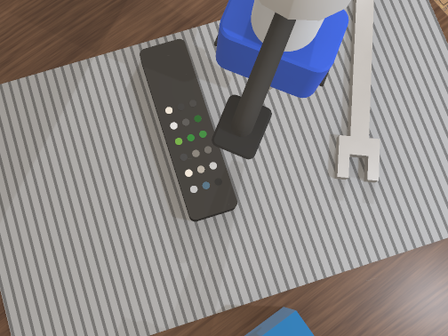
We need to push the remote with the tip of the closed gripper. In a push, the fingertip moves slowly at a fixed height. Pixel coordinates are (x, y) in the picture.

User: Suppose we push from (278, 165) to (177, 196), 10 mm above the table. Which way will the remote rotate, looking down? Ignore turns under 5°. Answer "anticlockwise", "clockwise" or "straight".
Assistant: clockwise
